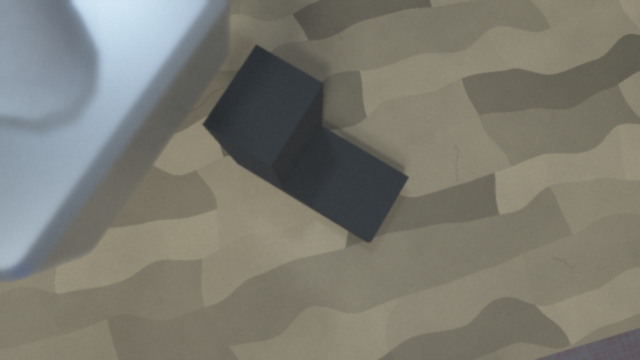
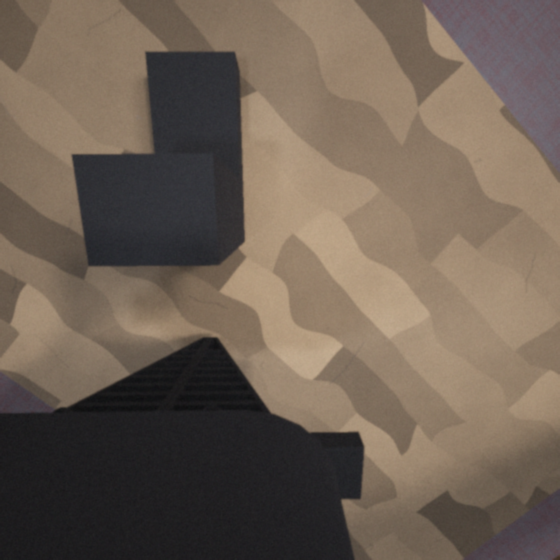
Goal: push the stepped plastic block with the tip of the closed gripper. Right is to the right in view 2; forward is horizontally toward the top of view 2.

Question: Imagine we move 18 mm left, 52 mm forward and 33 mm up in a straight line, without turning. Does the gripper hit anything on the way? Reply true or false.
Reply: true
